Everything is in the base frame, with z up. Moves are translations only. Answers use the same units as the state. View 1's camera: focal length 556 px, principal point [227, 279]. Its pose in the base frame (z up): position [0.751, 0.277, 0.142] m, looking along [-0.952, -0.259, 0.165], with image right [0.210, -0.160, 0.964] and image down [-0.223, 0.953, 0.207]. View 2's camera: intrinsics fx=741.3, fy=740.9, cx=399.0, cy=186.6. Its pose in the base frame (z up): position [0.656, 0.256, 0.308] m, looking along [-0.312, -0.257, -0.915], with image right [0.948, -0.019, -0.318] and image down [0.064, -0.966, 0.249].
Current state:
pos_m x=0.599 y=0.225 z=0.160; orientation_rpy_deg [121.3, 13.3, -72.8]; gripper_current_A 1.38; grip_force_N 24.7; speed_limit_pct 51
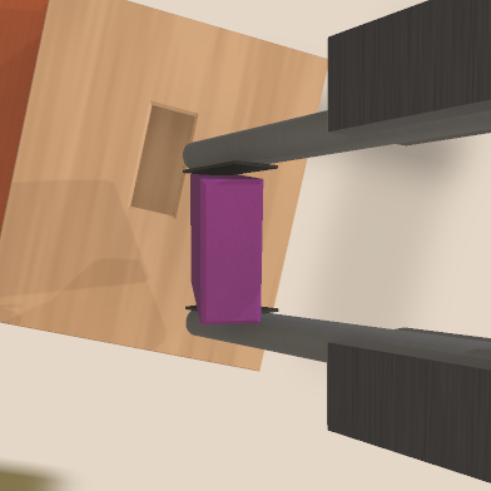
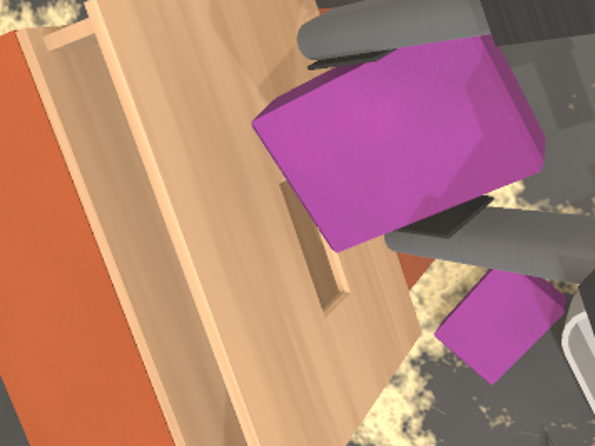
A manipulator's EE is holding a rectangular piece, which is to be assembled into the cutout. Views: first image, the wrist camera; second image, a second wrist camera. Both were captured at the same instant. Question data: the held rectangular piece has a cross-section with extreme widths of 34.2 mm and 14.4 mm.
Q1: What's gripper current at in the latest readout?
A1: 1.38 A
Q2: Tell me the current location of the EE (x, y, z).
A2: x=0.599 y=0.225 z=0.160
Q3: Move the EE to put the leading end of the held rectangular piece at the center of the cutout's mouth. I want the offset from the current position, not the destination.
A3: x=-0.007 y=-0.022 z=-0.020
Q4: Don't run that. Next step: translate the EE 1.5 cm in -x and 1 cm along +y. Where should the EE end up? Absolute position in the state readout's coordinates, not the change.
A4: x=0.584 y=0.235 z=0.160
